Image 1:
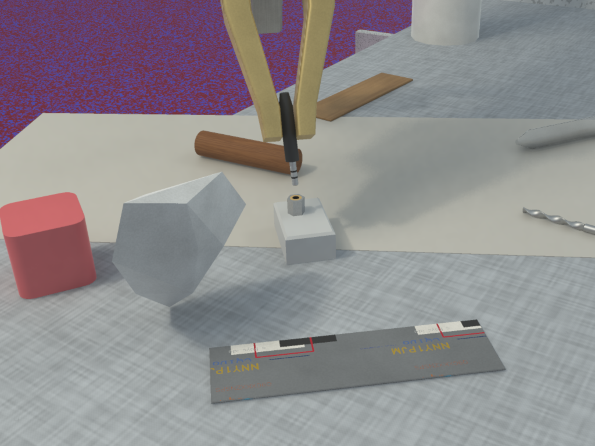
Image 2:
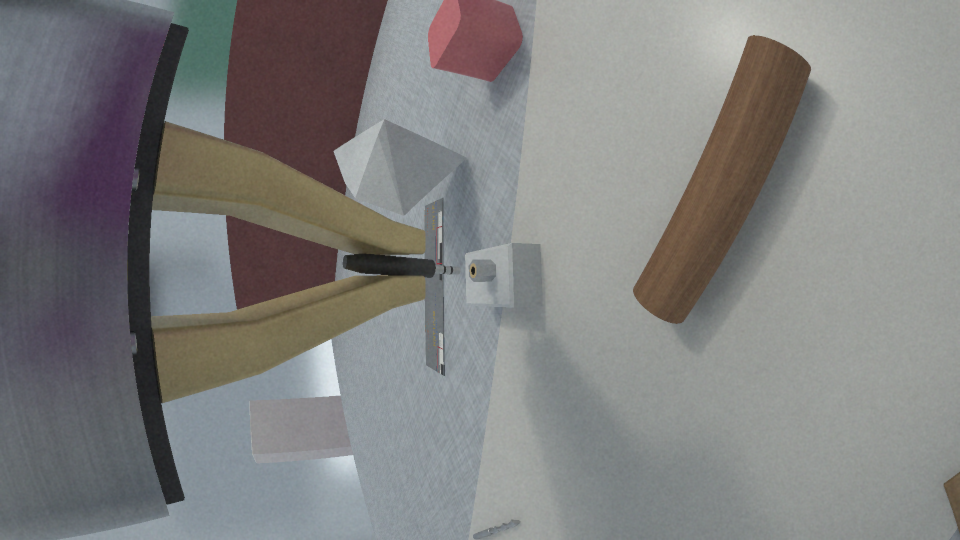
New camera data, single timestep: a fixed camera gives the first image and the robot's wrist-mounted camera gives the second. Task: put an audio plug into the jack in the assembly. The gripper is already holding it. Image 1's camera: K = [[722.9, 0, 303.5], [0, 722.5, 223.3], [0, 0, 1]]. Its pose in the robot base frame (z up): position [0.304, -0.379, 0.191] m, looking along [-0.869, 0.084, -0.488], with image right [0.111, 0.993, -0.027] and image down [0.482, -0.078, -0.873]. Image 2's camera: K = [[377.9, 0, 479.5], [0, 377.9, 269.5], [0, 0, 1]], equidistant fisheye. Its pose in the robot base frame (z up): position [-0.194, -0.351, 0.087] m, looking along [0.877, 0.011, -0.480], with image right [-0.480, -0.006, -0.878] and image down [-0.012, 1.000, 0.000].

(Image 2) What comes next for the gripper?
Tilt the audio plug's rear end 4 degrees down in the image and 10 degrees away from the camera, pivoting on its tip. Move the audio plug 0.8 mm away from the camera. Then guide it straight in.
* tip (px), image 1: [295, 185]
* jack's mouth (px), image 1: [295, 197]
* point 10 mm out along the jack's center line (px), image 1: [295, 181]
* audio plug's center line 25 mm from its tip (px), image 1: [289, 140]
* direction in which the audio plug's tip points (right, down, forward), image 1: [0.11, 0.94, 0.33]
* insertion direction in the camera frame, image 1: [0.03, 0.87, 0.49]
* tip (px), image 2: [458, 270]
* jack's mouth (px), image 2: [473, 270]
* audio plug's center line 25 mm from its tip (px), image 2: [406, 266]
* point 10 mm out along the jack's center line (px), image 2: [452, 270]
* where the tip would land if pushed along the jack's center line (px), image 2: [474, 270]
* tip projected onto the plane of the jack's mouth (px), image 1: [295, 197]
